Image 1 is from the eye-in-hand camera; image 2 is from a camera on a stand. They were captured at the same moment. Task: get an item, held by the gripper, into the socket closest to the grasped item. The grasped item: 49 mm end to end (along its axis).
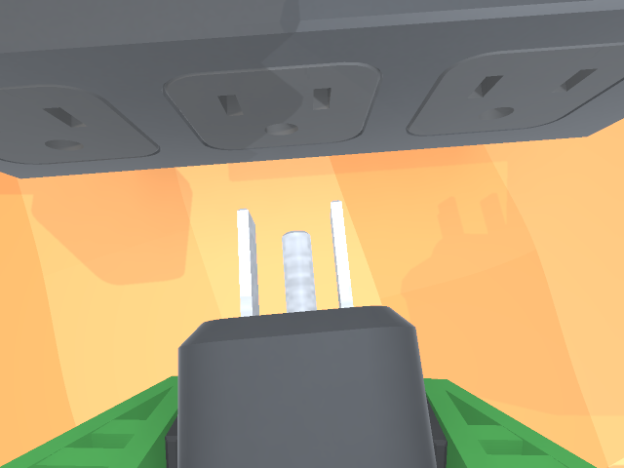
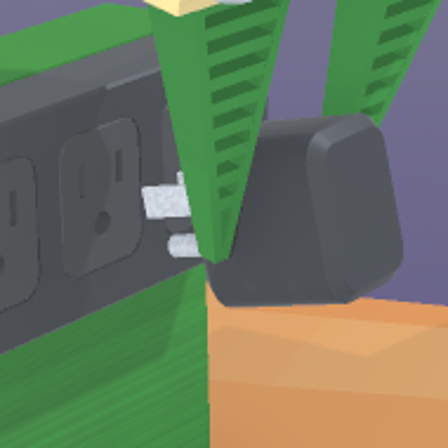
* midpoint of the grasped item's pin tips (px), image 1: (293, 222)
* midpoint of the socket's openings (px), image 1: (279, 116)
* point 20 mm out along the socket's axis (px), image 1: (288, 247)
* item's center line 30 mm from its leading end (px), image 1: (309, 435)
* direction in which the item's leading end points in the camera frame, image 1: [-0.08, -0.95, 0.29]
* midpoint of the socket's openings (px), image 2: (101, 197)
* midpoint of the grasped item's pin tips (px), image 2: (167, 218)
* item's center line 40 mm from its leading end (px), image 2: (328, 209)
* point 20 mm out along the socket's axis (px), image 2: (180, 211)
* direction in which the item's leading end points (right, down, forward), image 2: [-0.83, -0.02, 0.55]
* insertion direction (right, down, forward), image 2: [-0.85, -0.20, 0.49]
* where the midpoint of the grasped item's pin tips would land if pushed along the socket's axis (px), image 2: (104, 207)
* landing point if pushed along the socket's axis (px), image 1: (285, 121)
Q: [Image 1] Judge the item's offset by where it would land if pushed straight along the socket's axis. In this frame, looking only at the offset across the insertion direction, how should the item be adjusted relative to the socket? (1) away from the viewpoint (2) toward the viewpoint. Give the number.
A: 2
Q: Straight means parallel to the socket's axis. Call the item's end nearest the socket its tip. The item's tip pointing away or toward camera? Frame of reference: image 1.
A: away
